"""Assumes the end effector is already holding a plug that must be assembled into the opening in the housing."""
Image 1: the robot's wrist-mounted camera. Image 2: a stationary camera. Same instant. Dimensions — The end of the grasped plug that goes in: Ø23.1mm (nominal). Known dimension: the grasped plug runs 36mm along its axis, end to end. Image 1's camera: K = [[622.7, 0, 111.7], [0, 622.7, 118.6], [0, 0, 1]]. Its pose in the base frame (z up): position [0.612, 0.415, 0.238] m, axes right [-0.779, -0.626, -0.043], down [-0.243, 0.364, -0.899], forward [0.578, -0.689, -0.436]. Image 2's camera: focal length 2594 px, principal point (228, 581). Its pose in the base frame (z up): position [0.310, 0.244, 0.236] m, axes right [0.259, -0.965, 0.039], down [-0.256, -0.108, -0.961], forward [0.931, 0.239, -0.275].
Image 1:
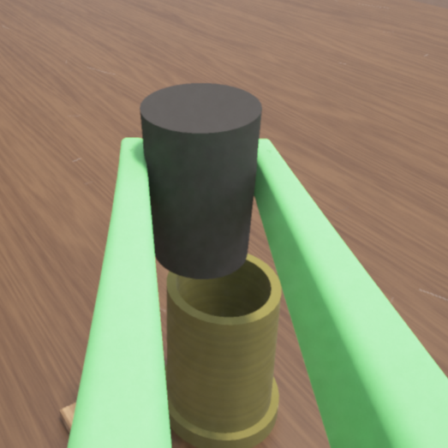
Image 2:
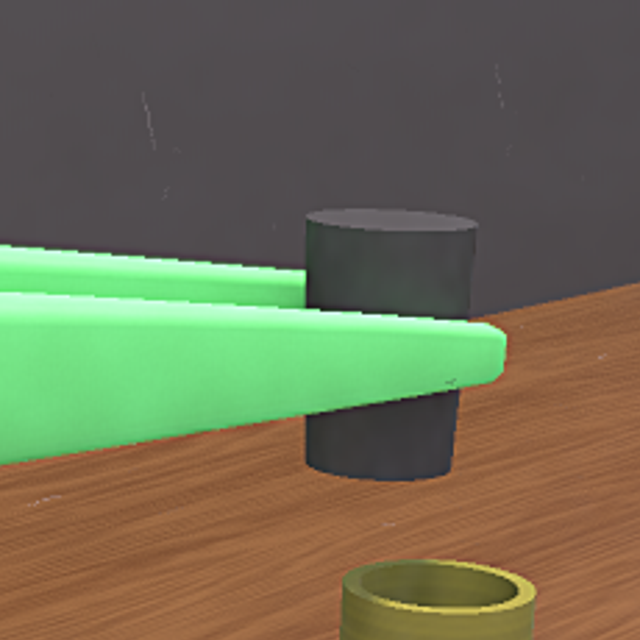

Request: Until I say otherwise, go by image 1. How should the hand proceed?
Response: Move the plug 6 mm right and 8 mm away from the camera. Then guide it straight in.
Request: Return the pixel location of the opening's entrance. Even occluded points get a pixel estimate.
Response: (223, 283)
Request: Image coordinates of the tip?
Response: (200, 248)
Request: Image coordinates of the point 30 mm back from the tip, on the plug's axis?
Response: (200, 130)
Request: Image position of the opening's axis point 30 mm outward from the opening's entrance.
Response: (227, 180)
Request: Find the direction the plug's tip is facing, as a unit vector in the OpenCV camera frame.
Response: [0.06, 0.90, 0.43]
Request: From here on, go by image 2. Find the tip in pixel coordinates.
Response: (378, 465)
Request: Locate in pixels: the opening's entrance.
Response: (439, 585)
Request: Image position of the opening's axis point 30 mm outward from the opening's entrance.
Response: (452, 383)
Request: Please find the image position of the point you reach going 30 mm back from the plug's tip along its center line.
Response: (389, 259)
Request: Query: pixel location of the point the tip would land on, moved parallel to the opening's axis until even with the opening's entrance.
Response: (371, 576)
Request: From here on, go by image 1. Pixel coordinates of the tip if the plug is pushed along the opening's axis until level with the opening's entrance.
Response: (198, 305)
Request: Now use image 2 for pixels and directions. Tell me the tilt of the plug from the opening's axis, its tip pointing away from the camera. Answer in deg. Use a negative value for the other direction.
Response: -1
